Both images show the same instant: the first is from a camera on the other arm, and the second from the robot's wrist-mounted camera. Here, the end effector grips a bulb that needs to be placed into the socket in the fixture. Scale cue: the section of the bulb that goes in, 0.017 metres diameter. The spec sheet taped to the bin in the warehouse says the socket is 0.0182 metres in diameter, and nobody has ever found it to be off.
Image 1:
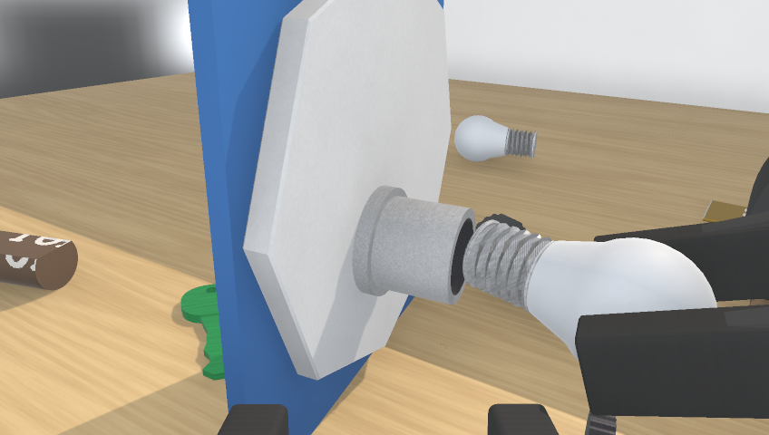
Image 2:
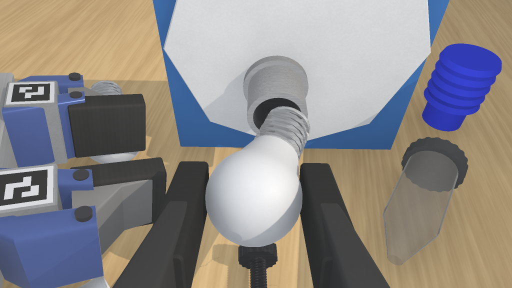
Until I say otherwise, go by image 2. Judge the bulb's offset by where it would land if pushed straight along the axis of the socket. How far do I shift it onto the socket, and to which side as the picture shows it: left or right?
4.0 mm to the left
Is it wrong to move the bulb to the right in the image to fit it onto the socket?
Yes
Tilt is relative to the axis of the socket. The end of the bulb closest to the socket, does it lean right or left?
It leans right.
